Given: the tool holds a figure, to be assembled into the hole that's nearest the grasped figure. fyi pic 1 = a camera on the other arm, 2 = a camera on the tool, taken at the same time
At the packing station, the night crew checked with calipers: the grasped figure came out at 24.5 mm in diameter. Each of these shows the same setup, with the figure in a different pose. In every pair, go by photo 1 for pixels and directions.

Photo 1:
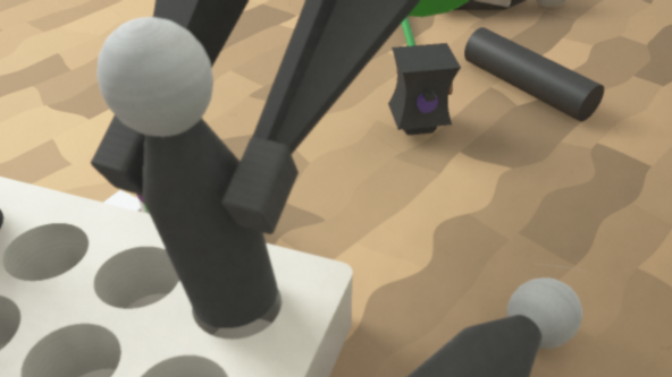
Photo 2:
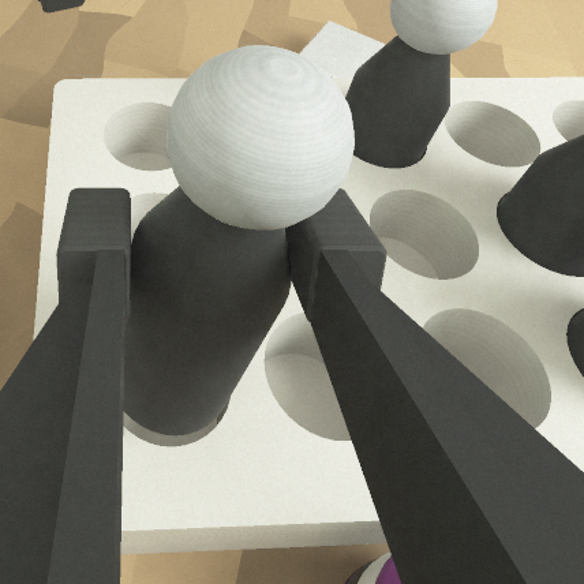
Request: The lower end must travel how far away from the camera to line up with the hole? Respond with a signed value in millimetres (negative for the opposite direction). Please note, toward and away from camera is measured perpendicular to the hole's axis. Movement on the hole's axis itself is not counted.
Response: 0.0
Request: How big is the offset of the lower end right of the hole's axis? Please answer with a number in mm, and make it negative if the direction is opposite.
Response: 0.0
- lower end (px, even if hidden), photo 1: [235, 295]
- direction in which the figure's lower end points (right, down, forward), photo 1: [0.10, 0.64, 0.76]

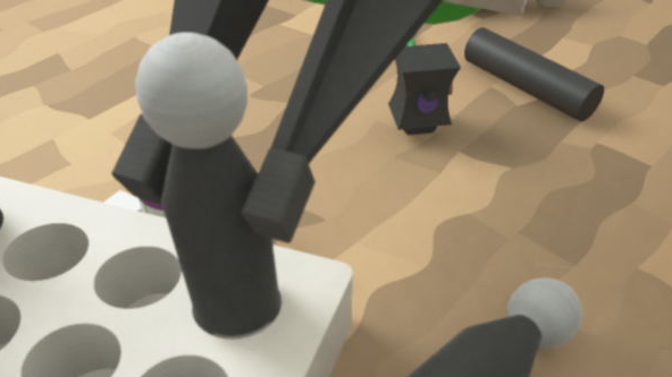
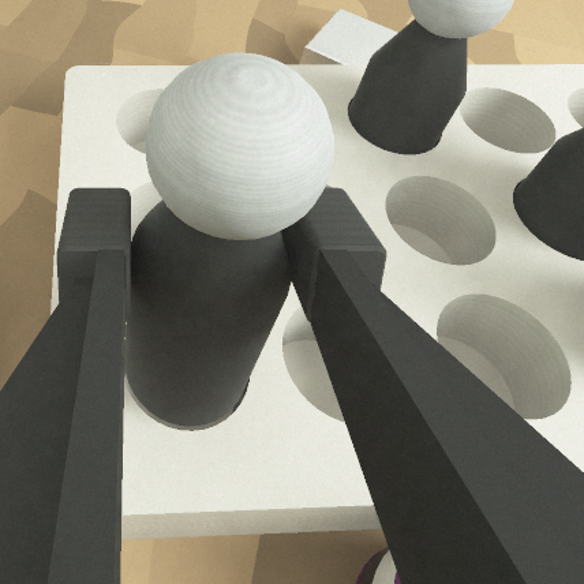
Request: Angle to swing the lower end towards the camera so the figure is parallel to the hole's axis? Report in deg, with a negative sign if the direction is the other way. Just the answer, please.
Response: 0
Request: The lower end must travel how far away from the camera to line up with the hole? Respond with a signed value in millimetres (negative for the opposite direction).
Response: 0.0
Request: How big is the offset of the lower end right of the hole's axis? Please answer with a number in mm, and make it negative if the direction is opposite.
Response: 0.1
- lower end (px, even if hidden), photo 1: [237, 303]
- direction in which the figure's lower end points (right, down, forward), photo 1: [0.01, 0.64, 0.77]
